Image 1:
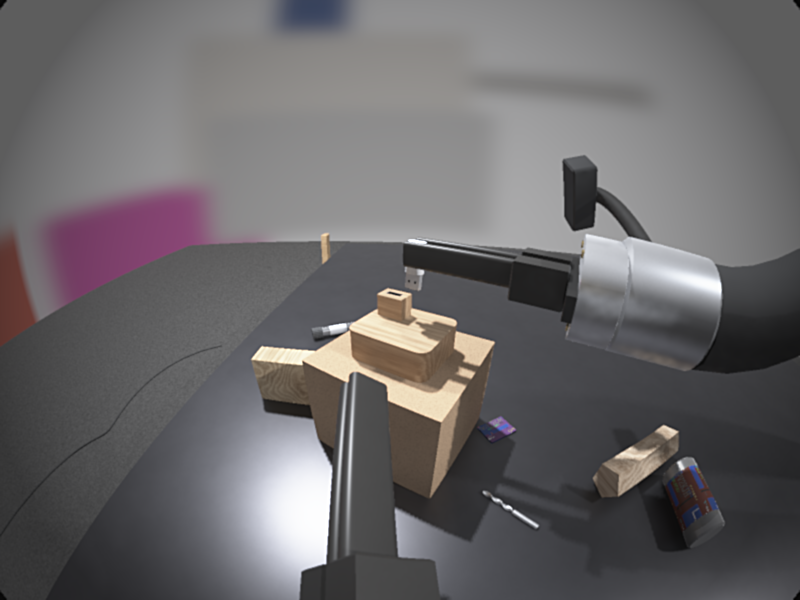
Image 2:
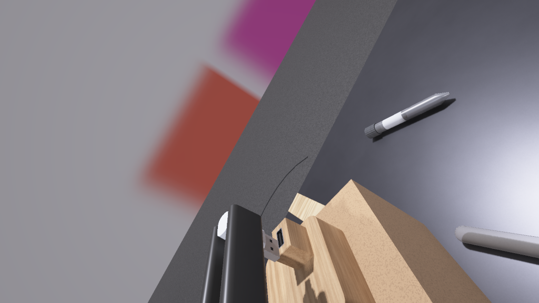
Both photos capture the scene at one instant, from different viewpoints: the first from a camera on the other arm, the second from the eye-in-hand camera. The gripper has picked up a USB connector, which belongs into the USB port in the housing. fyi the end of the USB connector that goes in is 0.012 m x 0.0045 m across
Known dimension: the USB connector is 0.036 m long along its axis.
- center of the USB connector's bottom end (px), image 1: [412, 288]
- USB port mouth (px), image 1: [394, 293]
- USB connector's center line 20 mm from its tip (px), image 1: [415, 262]
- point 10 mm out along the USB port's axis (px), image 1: [394, 281]
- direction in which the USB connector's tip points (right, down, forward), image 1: [-0.08, 0.94, 0.32]
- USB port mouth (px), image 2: [280, 237]
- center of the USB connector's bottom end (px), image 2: [276, 251]
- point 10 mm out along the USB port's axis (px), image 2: [267, 231]
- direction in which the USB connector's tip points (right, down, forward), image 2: [0.76, 0.54, 0.38]
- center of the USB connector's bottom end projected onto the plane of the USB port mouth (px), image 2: [286, 255]
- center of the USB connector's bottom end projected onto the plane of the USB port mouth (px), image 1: [412, 296]
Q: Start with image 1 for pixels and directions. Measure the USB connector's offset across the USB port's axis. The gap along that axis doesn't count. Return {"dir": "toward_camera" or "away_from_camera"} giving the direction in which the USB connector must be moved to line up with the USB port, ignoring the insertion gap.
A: {"dir": "away_from_camera"}
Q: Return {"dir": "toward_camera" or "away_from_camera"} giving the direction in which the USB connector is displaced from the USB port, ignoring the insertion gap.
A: {"dir": "toward_camera"}
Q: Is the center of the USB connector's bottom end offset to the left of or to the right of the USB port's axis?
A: right
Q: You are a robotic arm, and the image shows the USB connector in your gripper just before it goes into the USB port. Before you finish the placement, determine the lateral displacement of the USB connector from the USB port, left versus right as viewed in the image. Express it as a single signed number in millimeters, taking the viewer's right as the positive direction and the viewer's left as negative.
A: +14.2 mm
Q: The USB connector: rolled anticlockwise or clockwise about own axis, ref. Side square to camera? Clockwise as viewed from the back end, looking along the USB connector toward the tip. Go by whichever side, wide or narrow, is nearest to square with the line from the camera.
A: clockwise
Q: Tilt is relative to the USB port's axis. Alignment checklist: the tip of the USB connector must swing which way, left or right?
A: right
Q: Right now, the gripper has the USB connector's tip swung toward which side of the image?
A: Left
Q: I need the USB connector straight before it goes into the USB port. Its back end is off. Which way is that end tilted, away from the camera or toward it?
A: Away from the camera.
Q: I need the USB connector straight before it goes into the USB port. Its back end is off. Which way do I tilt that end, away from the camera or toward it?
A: Toward the camera.
